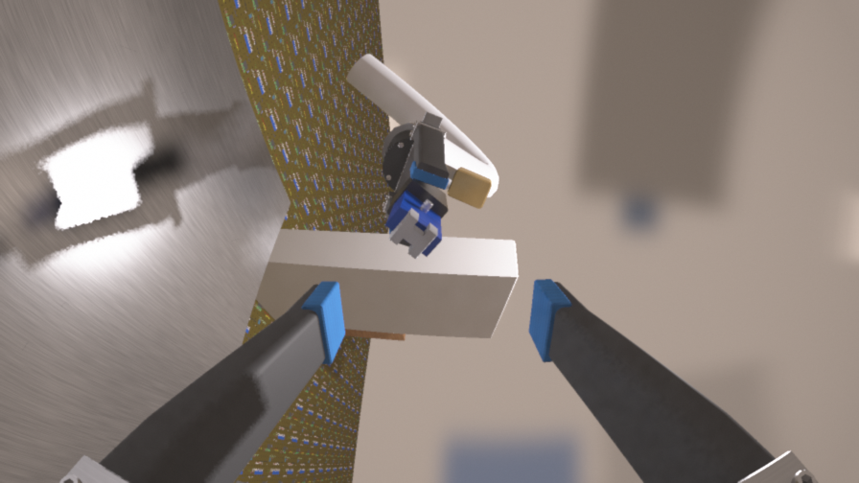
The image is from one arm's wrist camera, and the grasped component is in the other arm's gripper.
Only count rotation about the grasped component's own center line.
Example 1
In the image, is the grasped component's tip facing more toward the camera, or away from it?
toward
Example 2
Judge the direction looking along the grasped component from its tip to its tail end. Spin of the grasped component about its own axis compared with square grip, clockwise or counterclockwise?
clockwise
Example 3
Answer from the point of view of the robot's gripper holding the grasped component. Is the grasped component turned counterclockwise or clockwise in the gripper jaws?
counterclockwise
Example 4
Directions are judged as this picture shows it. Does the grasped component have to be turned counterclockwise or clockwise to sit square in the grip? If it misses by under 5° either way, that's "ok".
counterclockwise
